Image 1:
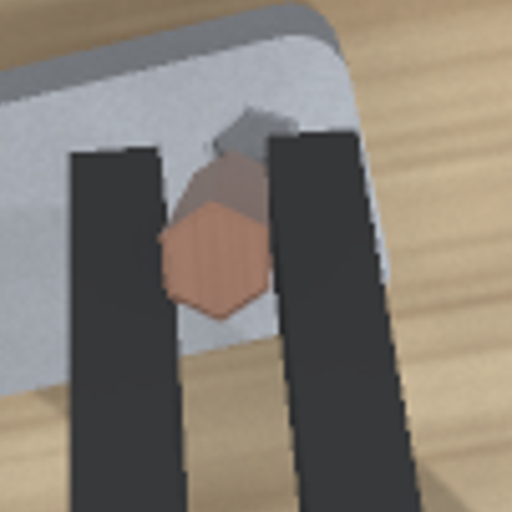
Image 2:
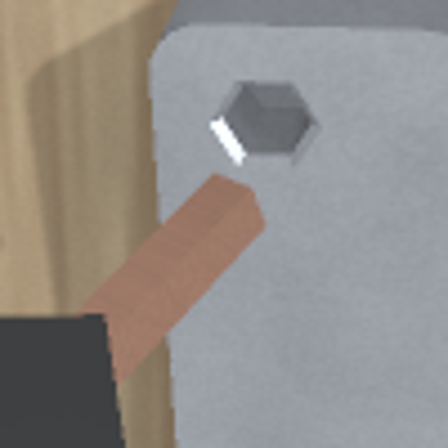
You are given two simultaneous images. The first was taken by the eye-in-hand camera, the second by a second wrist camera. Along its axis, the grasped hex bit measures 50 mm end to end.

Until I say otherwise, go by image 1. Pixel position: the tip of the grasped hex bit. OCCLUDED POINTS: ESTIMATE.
[233, 191]
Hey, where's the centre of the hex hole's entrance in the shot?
[255, 156]
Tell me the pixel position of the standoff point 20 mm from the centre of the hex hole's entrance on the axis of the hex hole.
[267, 237]
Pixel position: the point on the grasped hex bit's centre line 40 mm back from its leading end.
[220, 244]
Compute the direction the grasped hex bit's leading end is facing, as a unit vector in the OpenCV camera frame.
[0.05, -0.15, 0.99]
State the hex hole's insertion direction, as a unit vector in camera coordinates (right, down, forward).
[-0.01, -0.44, 0.90]
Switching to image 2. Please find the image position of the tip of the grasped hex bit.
[231, 207]
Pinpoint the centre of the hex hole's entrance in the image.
[265, 126]
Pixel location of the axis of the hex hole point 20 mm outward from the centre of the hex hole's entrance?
[222, 244]
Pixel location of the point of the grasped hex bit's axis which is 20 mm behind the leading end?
[119, 324]
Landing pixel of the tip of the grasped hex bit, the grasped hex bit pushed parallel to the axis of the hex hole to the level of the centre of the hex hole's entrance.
[253, 146]
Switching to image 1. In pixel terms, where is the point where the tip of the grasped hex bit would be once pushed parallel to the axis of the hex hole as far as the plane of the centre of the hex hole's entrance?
[229, 150]
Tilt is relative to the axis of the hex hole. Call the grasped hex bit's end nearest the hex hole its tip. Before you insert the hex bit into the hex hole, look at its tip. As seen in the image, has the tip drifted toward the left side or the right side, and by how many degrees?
The right side, 2 degrees
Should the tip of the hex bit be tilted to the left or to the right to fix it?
The tip should be tilted to the left.
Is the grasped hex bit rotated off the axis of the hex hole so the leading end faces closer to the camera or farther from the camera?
farther
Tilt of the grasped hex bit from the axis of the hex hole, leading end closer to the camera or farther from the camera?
farther
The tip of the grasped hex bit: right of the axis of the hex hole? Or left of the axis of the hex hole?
left
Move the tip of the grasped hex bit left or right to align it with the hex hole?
right
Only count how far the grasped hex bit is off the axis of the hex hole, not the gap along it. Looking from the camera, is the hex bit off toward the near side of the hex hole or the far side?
Near side
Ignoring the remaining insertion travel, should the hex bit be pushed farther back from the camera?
Yes.
